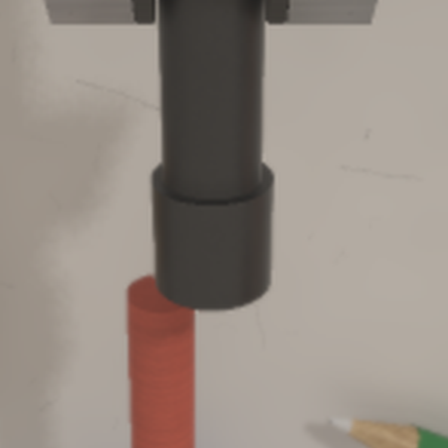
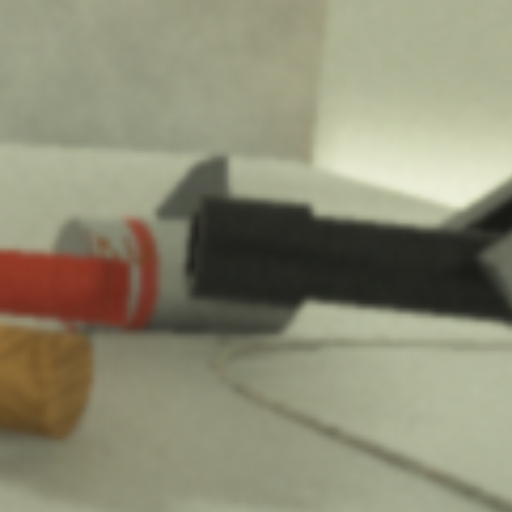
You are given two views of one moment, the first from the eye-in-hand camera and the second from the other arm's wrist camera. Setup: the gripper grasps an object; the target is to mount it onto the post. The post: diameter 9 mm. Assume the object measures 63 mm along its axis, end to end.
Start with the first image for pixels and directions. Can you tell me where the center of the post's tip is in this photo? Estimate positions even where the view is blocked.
(160, 292)

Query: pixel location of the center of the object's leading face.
(213, 280)

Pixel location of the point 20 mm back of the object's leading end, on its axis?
(212, 123)

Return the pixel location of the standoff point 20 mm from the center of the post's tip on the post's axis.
(158, 151)

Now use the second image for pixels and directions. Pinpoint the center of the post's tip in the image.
(128, 293)

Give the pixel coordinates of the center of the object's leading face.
(192, 245)

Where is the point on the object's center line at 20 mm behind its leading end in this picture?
(355, 263)

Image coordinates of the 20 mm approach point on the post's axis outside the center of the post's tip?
(283, 306)

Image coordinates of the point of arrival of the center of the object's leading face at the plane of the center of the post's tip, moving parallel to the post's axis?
(135, 241)

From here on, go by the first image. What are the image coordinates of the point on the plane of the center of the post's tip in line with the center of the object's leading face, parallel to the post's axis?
(212, 329)

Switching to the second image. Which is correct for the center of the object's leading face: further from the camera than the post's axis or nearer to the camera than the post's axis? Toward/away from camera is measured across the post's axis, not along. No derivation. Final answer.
nearer

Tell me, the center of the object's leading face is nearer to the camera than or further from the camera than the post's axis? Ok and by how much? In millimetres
nearer, 7.7 mm

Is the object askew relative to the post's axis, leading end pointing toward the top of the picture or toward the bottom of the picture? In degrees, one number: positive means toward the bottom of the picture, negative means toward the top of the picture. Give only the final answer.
-2

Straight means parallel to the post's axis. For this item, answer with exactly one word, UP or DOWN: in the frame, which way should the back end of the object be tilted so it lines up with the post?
UP

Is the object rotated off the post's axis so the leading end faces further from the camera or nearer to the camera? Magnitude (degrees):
nearer, 1 deg

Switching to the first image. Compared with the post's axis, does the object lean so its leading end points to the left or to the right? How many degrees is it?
right, 1 deg

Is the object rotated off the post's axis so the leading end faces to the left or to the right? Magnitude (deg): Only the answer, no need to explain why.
right, 1 deg
